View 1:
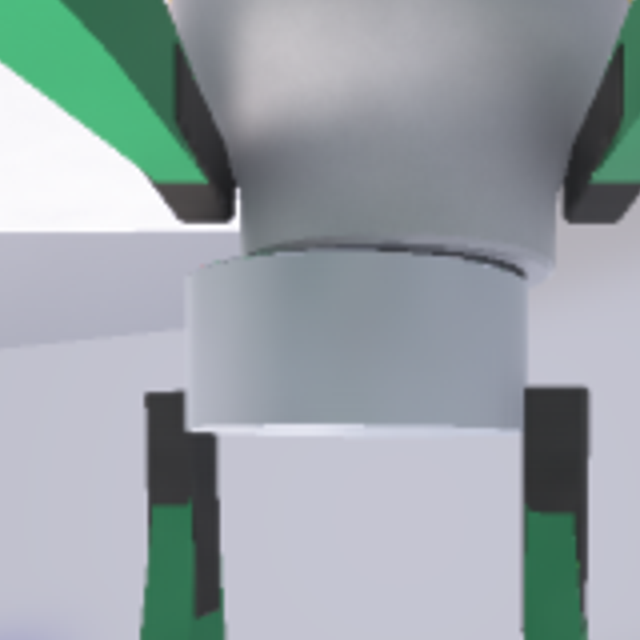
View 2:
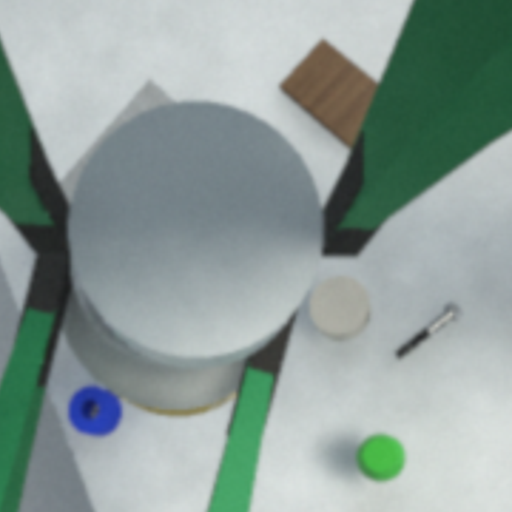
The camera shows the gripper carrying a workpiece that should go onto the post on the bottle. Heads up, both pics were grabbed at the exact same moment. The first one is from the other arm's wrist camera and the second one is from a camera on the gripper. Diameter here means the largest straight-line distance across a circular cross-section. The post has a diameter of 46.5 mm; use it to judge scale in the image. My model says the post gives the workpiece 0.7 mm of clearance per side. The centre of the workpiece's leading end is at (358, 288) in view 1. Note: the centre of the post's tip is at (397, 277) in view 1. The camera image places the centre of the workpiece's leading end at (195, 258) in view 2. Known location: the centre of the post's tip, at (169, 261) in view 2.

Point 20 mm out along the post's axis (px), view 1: (396, 412)
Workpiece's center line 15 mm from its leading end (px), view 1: (357, 387)
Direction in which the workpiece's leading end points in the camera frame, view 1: [0.01, -1.00, -0.06]
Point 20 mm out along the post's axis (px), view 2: (165, 234)
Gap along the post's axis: 1.2 mm
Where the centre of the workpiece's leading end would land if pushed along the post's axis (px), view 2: (195, 260)
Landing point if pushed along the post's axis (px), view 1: (358, 279)
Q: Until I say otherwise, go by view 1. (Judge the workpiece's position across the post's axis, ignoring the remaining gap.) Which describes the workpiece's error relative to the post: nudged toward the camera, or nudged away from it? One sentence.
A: It's nudged away from the camera.
